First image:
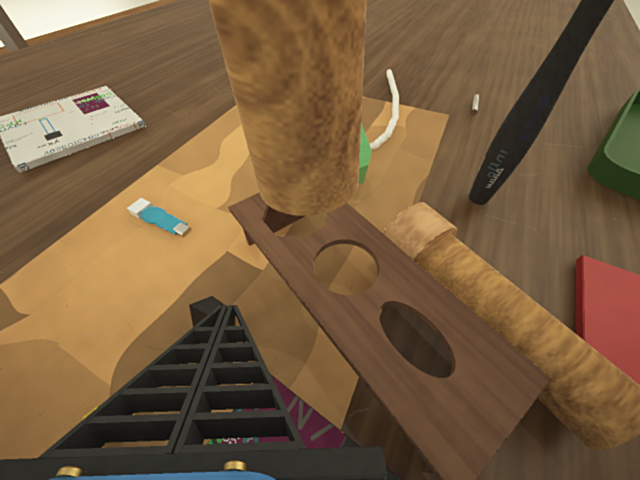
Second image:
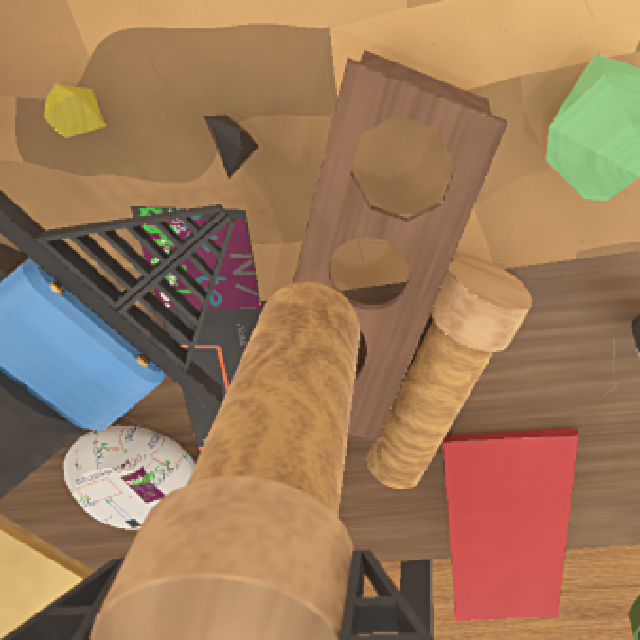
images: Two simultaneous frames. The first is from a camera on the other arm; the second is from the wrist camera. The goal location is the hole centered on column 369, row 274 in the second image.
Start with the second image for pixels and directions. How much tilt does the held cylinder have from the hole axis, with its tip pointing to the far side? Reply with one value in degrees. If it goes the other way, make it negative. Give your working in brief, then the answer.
Tip at [310, 328]
50 mm back along its center line: [285, 421]
If it were straight, that would be at [281, 438]
The difference has a component of 16.3 px to the near side
At about 3.05 px/mm, that's 16.3 / 3.05 = 5.3 mm
Its rear end leans asin(5.3 / 50) = 6° that way, so its tip points to the far side
Final answer: 6

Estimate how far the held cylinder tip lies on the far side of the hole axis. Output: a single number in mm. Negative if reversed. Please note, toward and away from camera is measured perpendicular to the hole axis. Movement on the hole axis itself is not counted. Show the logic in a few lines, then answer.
The second image: tip at [310, 328], hole at [369, 274]
The first image: tip at [308, 182], hole at [346, 265]
Let g be the gap along the axis, d the offset away from the second image's camera, and s the offset to the right in the second image
s ≈ -15.5 mm
In the second image it looks 18.8 mm out along the axis: 0.47 g + 0.88 d + 0.06 s = 18.8
In the first image it looks 23.0 mm out along the axis: 0.55 g - 0.51 d + 0.65 s = 23.0
Solving: g = 54.1 mm, d = -6.5 mm
Final answer: -6.5

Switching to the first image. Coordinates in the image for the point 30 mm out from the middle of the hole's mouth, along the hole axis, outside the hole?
[352, 221]

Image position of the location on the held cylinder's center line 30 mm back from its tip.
[296, 72]

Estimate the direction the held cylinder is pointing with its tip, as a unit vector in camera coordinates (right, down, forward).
[0.06, 0.68, 0.73]

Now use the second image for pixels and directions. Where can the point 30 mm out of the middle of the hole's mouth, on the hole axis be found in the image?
[363, 315]

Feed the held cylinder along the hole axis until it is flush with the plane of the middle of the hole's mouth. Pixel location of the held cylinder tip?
[331, 250]

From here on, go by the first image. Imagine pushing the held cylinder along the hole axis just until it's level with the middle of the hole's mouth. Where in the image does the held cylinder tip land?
[311, 275]
